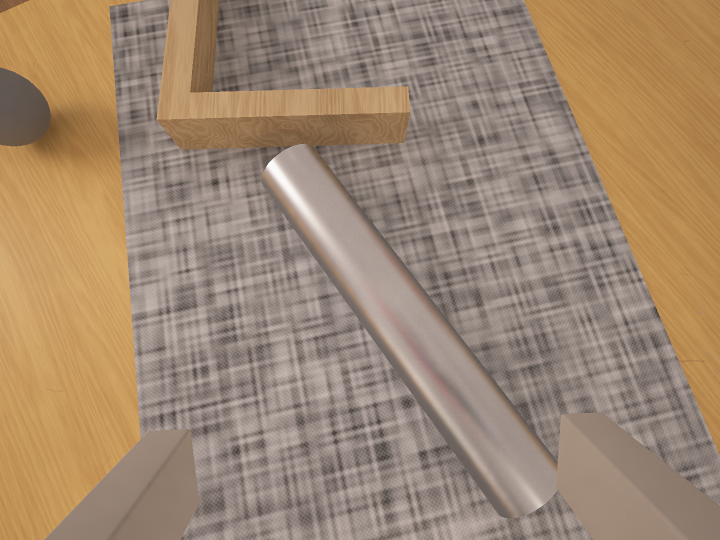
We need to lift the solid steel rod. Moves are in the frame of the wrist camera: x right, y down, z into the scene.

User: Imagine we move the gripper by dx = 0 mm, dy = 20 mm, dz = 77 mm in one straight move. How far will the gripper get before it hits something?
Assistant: About 72 mm

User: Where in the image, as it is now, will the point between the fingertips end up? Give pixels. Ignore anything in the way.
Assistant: (368, 415)
